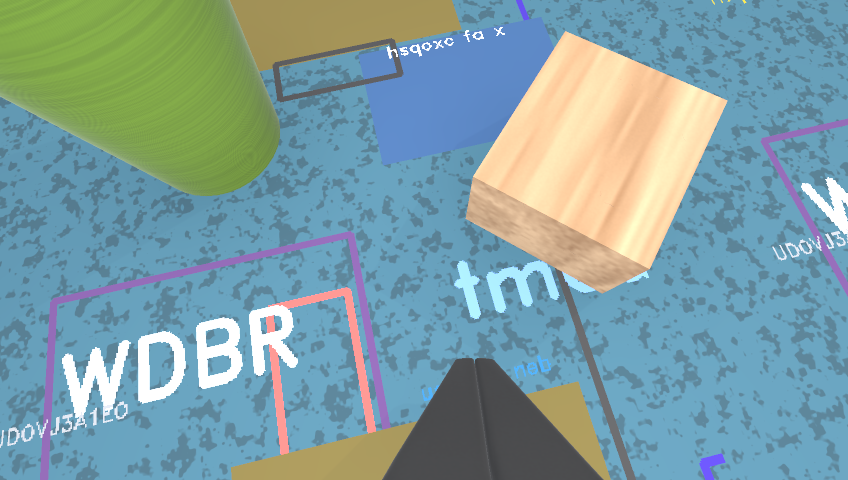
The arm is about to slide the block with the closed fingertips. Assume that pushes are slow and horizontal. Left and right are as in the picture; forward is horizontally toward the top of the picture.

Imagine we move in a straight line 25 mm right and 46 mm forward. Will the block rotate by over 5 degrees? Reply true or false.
false
